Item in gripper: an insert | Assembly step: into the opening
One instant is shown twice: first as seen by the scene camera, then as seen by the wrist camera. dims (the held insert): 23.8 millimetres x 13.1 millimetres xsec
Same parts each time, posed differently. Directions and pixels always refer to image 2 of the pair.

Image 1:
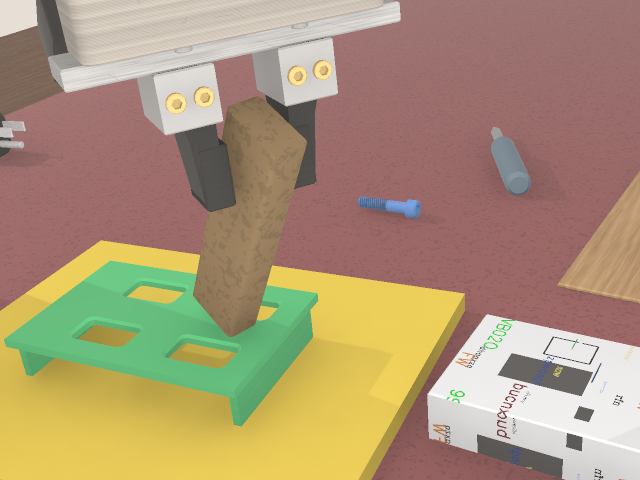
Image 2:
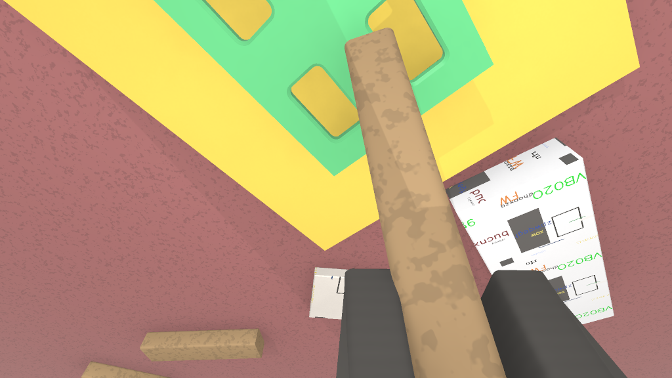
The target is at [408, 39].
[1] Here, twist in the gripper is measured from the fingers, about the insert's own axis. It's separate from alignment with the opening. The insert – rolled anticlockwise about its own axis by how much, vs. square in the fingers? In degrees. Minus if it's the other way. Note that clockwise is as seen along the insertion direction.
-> 15.4
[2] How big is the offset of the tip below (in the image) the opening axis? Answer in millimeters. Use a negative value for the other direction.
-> 6.7
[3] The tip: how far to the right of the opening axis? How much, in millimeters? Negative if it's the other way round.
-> -9.9
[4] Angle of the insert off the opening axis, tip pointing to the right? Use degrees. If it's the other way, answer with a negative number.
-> -7.1
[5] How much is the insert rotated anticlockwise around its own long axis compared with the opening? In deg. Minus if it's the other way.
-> -22.6
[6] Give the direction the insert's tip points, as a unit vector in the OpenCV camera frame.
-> [-0.13, -0.89, 0.44]

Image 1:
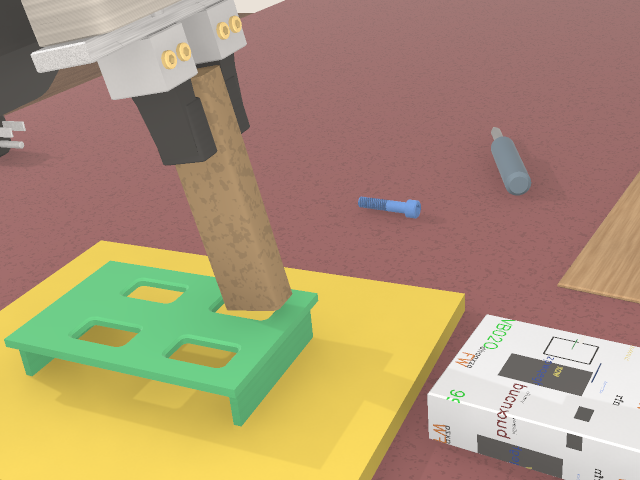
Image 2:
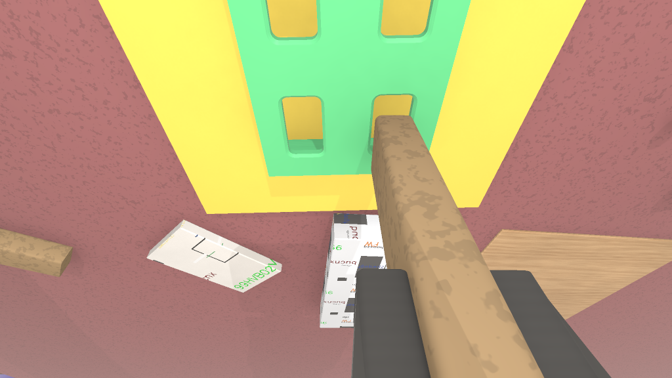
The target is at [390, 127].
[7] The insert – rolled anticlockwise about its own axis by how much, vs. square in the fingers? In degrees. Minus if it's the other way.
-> 0.0
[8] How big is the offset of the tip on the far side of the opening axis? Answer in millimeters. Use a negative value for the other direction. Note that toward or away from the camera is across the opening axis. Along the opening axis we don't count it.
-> 6.1
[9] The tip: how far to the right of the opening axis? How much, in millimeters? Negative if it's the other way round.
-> -1.7
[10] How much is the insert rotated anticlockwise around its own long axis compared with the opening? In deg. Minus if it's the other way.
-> -0.7
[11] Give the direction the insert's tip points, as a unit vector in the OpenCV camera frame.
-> [0.01, -0.58, 0.81]
